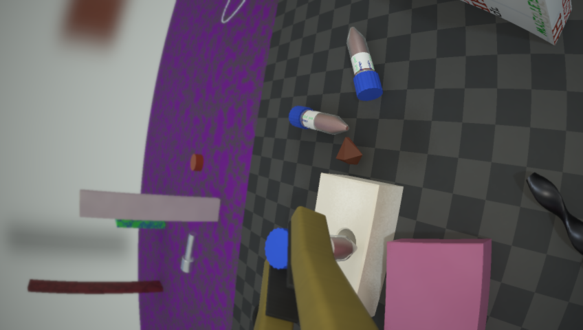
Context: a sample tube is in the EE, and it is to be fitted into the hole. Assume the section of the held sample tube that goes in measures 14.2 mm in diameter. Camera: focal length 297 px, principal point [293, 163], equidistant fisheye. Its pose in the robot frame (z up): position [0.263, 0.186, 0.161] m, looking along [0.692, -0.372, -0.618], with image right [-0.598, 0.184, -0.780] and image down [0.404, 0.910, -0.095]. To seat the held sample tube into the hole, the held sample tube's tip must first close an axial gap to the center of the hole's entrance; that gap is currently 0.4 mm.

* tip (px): [354, 247]
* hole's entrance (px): [344, 242]
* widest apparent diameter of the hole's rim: 26 px
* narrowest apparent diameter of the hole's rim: 19 px
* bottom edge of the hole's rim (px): [346, 254]
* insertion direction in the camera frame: [0.78, 0.09, 0.62]
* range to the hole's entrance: 17.8 cm
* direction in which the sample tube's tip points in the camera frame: [0.71, 0.21, 0.68]
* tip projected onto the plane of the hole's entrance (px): [355, 247]
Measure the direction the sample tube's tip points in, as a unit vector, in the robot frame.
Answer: [0.13, 0.07, -0.99]
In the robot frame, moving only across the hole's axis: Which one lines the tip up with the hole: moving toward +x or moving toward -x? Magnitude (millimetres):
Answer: +x, 6.8 mm
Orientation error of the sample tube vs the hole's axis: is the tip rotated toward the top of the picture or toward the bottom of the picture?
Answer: down
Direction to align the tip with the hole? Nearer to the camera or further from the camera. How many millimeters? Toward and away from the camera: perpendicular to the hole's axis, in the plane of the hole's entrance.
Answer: further, 7.3 mm
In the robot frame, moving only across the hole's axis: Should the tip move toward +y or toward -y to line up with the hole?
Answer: -y
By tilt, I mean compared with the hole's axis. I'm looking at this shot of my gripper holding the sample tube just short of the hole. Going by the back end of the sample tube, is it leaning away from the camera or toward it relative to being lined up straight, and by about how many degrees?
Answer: Toward the camera, 7.1°
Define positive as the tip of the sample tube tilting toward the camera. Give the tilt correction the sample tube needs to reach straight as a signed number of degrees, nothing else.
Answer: 7.1
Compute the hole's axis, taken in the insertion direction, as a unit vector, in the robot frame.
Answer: [0.00, 0.00, -1.00]
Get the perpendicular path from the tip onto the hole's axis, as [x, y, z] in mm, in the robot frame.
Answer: [6.8, -5.1, 0.0]
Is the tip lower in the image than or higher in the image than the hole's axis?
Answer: lower
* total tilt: 8.5°
